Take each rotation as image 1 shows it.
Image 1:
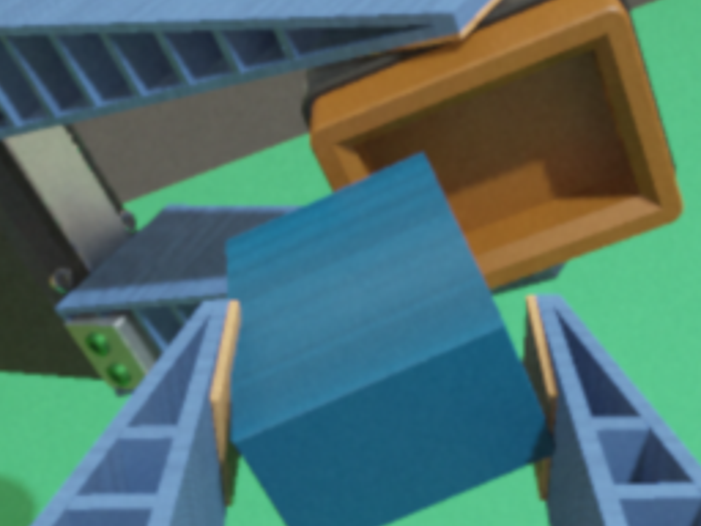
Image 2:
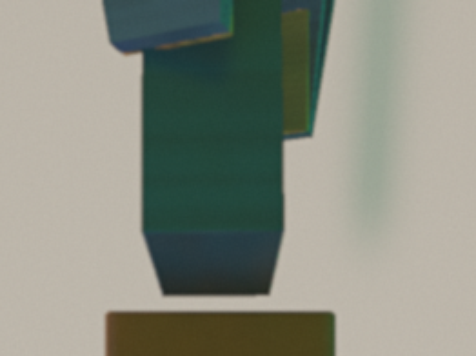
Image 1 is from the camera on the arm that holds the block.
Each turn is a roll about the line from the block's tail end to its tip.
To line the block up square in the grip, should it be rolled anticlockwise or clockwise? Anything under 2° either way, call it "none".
Clockwise
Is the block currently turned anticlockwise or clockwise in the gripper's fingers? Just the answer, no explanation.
Anticlockwise
